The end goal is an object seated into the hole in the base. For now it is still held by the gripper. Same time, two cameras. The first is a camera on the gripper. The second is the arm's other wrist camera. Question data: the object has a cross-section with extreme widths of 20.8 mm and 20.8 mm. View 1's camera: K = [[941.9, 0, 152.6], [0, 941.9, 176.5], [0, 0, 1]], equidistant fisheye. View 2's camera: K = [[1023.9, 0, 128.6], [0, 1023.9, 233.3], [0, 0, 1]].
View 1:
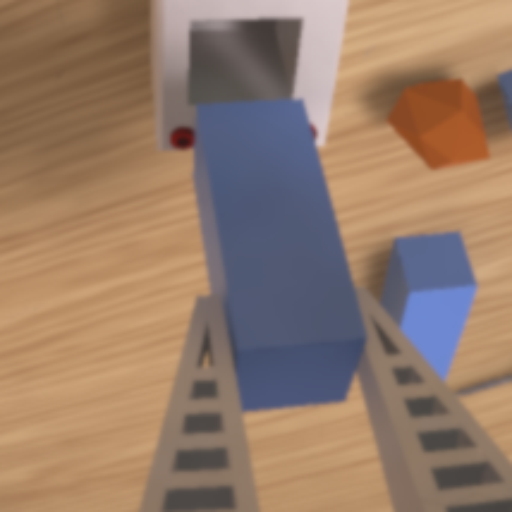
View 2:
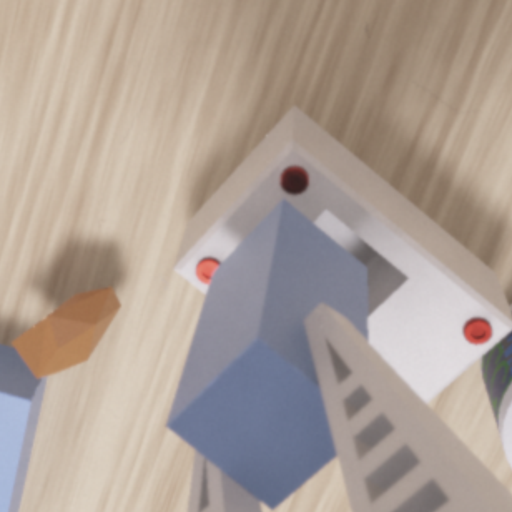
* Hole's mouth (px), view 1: (243, 62)
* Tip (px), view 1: (246, 138)
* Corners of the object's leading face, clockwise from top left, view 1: (195, 103), (302, 97), (291, 170), (192, 176)
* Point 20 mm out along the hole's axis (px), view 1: (256, 132)
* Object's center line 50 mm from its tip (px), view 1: (290, 353)
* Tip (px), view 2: (288, 269)
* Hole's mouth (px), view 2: (330, 281)
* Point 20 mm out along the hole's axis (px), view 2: (332, 326)
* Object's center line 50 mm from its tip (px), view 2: (268, 409)
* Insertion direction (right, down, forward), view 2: [0.16, -0.37, 0.91]
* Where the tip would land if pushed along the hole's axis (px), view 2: (289, 248)
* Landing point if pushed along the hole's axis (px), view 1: (240, 102)
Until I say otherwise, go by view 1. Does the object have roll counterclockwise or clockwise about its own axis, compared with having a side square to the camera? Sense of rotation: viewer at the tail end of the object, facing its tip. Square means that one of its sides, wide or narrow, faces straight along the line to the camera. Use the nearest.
Clockwise
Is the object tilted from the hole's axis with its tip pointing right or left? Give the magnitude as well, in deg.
Left, 2°
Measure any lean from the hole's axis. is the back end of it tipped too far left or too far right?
right
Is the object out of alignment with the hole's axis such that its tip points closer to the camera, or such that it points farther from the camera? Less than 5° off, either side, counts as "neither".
neither
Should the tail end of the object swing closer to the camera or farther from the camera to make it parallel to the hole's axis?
Closer
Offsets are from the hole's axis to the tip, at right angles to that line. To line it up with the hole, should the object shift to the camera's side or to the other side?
the camera's side
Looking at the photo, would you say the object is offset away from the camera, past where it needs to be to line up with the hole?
Yes
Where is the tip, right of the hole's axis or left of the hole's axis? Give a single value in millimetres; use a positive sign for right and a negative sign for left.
-2.2
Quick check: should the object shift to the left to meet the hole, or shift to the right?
It should shift to the right.
